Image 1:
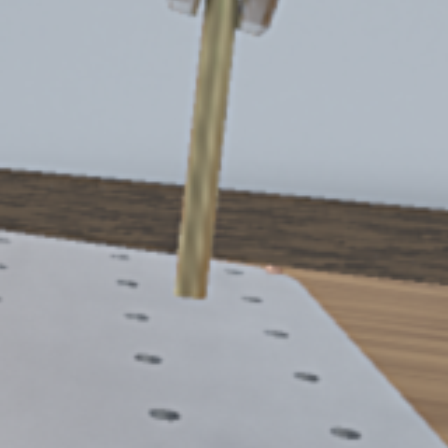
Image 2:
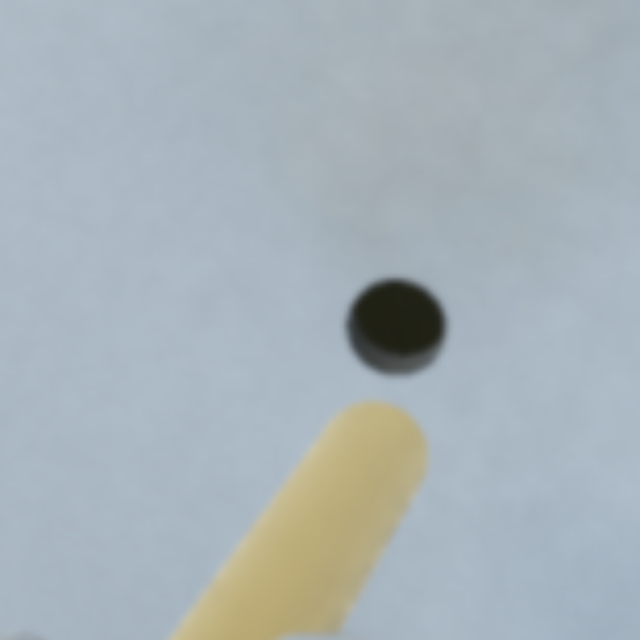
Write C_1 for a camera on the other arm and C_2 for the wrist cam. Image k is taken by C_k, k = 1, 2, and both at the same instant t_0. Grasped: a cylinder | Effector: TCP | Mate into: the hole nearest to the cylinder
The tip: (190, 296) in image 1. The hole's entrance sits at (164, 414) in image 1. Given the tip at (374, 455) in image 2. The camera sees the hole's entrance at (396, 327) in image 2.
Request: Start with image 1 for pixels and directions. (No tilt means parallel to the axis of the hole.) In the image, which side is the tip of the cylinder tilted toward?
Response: Right

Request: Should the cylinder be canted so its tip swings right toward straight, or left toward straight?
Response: Left

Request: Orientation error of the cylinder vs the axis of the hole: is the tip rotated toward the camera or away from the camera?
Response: Toward

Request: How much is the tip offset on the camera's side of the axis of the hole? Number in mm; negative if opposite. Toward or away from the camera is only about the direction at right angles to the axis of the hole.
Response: +0.3

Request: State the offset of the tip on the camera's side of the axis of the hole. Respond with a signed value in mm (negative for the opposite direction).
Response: +0.3
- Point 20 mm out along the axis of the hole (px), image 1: (185, 285)
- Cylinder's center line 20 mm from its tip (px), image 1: (204, 158)
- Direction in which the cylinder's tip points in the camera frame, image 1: [-0.12, 0.98, 0.14]
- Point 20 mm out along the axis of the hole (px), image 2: (351, 456)
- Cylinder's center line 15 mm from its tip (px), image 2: (315, 547)
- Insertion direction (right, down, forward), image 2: [0.10, -0.21, 0.97]
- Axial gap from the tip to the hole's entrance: 18.6 mm
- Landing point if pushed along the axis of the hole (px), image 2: (413, 335)
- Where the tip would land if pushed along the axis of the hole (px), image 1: (170, 416)

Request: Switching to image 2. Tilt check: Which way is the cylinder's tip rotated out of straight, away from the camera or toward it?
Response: The tip is rotated 4° away from the camera.
